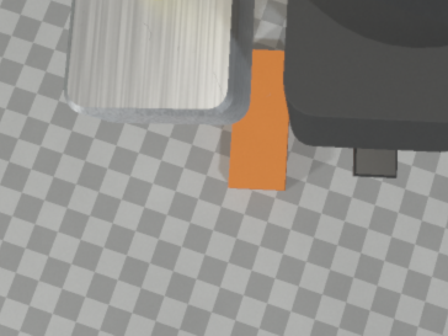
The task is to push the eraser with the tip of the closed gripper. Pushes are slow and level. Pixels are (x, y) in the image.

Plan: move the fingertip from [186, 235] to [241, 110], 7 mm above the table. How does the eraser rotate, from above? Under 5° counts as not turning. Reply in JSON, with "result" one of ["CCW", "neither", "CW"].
{"result": "neither"}
